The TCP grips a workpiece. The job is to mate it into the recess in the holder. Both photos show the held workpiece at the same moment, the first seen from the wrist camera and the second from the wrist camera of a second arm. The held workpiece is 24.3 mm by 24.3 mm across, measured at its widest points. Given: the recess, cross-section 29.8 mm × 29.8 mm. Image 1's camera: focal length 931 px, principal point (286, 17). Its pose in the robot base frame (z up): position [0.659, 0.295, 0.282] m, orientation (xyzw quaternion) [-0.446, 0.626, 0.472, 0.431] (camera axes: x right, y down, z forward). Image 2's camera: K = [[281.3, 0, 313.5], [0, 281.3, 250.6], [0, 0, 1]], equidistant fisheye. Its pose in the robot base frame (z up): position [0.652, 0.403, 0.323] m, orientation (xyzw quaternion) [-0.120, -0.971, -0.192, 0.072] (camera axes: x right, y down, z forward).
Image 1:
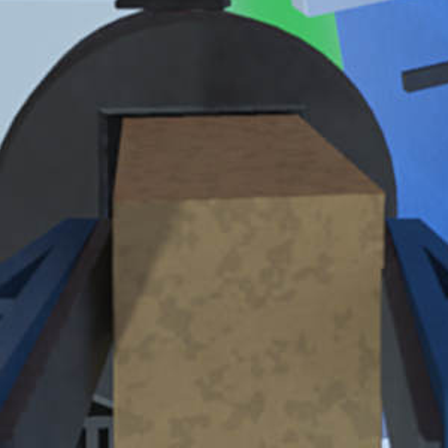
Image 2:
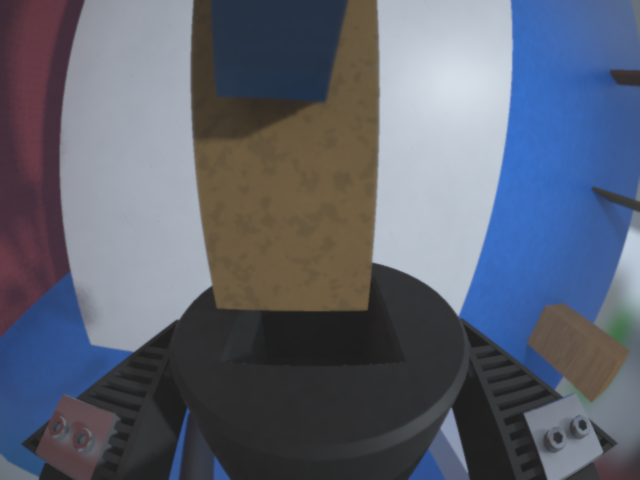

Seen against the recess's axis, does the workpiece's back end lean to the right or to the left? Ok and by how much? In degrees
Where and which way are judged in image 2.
0.2° right
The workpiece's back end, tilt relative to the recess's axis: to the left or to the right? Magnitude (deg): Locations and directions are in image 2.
0.2° right
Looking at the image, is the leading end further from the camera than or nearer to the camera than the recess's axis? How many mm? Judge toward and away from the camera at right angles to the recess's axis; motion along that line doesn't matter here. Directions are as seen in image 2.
0 mm
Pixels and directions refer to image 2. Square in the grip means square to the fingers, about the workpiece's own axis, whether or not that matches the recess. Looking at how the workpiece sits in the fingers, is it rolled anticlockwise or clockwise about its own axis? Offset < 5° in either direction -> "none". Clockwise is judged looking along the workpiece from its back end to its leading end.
none
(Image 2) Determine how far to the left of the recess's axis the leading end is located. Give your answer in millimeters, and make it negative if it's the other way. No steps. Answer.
3
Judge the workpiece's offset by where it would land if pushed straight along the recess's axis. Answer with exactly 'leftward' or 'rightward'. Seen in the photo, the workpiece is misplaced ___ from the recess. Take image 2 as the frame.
leftward
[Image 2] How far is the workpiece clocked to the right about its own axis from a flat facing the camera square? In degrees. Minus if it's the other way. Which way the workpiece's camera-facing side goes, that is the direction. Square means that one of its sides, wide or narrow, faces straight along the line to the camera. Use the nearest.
-5.3
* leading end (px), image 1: (212, 202)
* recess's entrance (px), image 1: (206, 211)
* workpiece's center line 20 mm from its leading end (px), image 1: (224, 243)
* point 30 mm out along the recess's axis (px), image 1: (228, 273)
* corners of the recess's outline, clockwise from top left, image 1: (103, 114), (304, 109), (303, 303), (104, 315)
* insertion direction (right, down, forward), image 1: [-0.17, -0.04, 0.98]
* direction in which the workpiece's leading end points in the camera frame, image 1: [-0.15, -0.04, 0.99]
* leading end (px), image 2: (295, 274)
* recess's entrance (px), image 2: (313, 311)
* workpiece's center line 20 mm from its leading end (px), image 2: (292, 170)
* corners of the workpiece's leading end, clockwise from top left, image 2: (248, 250), (351, 249), (367, 310), (217, 309)
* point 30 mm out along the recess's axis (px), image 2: (311, 162)
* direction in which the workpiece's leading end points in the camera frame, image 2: [0.01, 0.92, 0.40]
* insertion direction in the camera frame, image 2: [0.01, 0.92, 0.38]
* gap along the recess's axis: 9 mm
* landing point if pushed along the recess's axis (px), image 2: (297, 311)
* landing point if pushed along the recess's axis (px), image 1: (206, 189)
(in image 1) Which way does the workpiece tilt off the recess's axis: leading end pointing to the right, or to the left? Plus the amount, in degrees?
1.1° right
